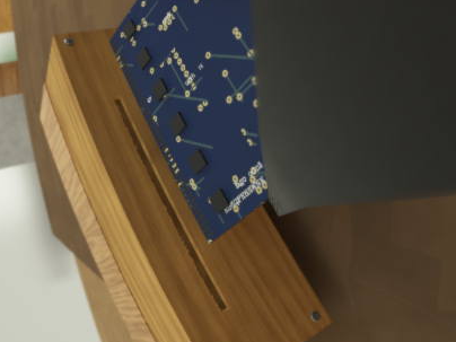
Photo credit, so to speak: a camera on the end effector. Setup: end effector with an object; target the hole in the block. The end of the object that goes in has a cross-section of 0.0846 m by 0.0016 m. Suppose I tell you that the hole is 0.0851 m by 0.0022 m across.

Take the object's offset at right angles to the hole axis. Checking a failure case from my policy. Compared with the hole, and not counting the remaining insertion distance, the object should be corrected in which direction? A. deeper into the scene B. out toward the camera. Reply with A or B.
B

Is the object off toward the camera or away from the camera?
away from the camera

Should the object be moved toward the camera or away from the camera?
toward the camera

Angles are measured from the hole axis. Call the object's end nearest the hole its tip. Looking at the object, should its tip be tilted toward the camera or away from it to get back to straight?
away

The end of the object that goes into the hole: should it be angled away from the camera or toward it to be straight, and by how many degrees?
Away from the camera, 13°

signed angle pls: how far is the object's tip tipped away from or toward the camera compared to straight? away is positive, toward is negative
-13°

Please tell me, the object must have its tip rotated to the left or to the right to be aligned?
To the right.

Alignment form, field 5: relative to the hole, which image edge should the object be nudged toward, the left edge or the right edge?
Right edge

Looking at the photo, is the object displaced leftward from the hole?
Yes

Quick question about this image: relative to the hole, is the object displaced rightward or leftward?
It's displaced leftward.
